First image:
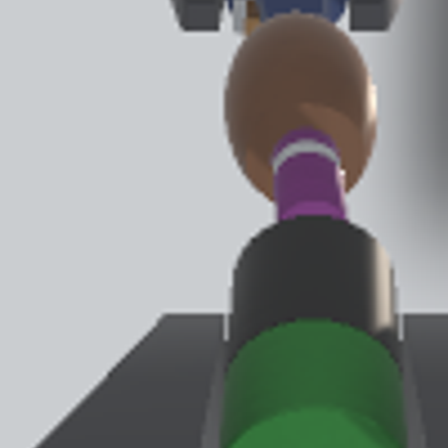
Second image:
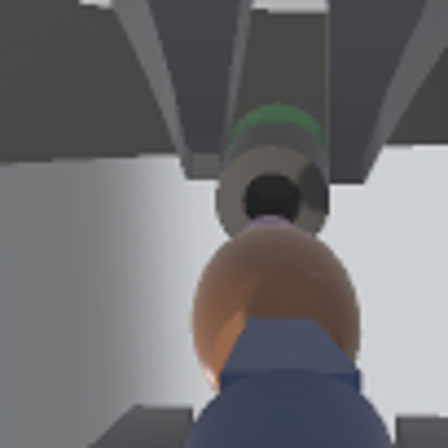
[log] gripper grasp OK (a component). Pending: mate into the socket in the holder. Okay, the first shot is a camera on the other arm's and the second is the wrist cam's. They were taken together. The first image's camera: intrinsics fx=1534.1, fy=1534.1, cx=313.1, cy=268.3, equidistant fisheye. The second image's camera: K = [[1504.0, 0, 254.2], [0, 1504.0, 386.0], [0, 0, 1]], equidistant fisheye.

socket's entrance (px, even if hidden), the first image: (313, 285)
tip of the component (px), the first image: (313, 231)
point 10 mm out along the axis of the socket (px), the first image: (313, 224)
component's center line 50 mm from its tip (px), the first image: (290, 17)
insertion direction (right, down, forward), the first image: [0.00, 0.53, -0.85]
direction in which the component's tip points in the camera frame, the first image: [0.05, 0.53, -0.85]
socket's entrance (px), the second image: (272, 201)
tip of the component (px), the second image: (269, 243)
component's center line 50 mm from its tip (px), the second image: (284, 417)
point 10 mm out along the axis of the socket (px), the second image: (269, 224)
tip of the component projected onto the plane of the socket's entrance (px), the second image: (272, 215)
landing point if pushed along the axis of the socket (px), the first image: (313, 302)
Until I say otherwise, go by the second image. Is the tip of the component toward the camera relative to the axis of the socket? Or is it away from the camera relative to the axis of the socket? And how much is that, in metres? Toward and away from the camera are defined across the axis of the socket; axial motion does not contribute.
away, 0.0017 m
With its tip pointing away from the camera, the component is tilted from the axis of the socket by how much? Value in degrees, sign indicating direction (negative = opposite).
0
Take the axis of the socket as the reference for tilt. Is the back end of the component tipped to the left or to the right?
right
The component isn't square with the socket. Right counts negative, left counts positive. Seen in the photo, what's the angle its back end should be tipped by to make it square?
3°
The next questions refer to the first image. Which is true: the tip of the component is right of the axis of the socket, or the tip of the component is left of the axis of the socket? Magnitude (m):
0.0000 m
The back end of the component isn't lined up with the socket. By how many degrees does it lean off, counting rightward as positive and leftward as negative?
-3°
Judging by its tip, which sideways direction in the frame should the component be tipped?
Left
